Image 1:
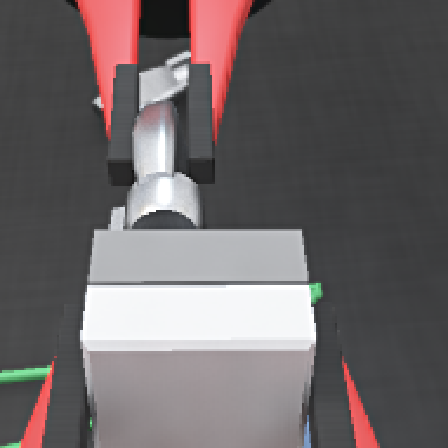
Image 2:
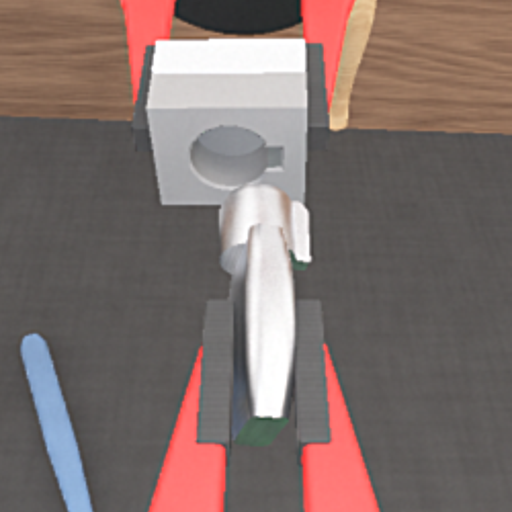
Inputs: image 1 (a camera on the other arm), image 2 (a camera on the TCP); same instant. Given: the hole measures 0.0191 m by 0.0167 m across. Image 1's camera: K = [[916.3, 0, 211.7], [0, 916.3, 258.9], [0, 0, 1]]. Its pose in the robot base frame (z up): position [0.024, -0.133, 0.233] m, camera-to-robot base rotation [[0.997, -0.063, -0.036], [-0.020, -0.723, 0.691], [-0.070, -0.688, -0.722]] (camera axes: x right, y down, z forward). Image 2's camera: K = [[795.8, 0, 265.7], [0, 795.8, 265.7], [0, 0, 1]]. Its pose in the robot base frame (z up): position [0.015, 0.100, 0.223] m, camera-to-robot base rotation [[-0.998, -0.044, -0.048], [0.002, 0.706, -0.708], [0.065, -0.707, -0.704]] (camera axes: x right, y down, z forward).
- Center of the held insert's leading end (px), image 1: (164, 242)
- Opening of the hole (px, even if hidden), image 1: (198, 293)
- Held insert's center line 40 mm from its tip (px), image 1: (167, 149)
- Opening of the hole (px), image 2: (230, 159)
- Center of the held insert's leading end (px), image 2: (257, 202)
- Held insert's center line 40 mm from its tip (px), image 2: (259, 393)
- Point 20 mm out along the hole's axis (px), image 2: (226, 229)
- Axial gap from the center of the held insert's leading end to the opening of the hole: 12.8 mm
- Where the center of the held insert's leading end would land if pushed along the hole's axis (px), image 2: (258, 158)
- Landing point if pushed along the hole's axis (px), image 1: (162, 293)
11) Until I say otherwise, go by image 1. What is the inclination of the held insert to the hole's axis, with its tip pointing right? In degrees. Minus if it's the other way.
0
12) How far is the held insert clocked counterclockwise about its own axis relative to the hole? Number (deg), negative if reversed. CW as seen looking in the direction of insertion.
-14
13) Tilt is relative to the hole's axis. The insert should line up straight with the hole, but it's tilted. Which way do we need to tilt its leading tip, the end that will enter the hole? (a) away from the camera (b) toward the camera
a
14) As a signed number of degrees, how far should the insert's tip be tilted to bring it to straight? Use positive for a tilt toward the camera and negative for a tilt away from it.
-11°
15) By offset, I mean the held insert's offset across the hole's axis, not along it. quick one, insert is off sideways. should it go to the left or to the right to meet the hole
to the right
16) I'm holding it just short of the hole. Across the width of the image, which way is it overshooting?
To the left.
